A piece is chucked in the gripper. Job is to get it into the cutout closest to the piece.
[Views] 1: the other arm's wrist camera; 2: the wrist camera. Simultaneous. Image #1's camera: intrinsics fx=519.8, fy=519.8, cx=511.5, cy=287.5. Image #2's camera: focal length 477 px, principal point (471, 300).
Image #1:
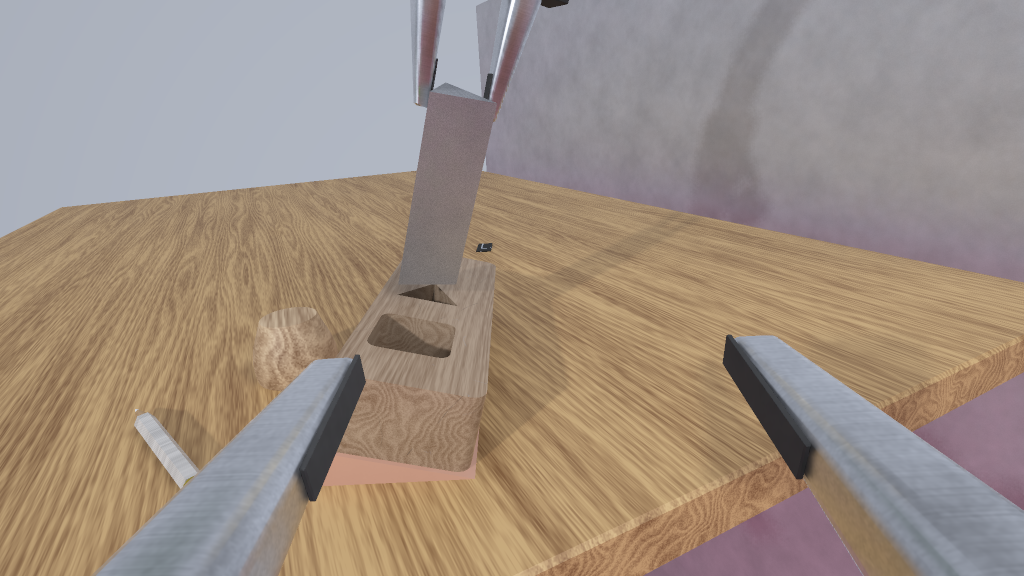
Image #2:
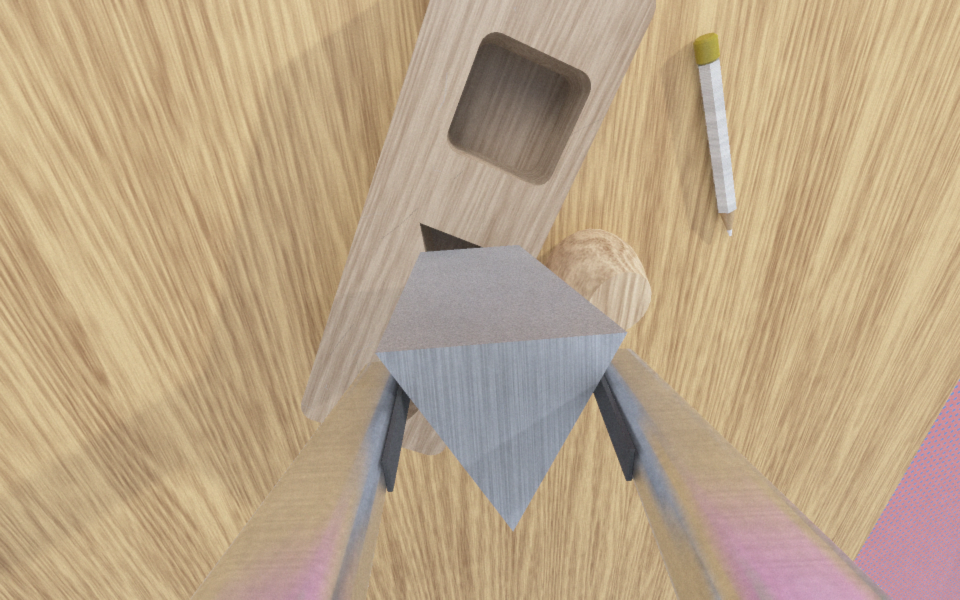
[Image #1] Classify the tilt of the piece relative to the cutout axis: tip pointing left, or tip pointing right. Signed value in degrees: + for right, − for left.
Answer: -1

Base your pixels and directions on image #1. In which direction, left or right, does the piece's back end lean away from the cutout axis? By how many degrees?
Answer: 1° right

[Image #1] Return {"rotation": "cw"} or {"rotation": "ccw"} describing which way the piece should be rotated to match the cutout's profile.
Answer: {"rotation": "cw"}

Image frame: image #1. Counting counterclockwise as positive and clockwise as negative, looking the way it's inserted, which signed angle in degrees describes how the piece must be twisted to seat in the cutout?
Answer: -26°

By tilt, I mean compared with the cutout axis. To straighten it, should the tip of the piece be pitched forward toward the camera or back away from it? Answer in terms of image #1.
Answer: The tip should be pitched forward toward the camera.

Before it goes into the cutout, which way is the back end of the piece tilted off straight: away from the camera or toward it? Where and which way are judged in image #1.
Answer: The back end is tilted 10° toward the camera.

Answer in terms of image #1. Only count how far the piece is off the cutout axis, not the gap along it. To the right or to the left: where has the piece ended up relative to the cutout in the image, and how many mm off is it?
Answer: To the left, 5.7 mm

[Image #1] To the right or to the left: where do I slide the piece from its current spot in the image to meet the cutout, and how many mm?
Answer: To the right, 5.7 mm

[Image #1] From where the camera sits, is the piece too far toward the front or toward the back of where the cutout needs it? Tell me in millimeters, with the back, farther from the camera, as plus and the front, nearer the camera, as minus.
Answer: -1.4 mm

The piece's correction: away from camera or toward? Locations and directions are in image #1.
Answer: Away from the camera.
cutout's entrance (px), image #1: (430, 294)
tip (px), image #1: (423, 275)
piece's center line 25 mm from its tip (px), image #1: (430, 236)
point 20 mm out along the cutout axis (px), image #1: (435, 261)
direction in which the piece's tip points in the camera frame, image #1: [-0.24, 0.84, 0.48]
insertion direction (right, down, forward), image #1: [-0.21, 0.92, 0.32]
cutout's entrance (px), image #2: (455, 264)
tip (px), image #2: (471, 276)
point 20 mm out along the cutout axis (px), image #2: (454, 284)
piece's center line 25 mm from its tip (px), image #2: (475, 291)
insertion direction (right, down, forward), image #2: [-0.02, -0.40, 0.92]
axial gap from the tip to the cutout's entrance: 11.4 mm
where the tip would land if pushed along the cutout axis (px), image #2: (471, 265)
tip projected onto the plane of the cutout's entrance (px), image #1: (420, 293)
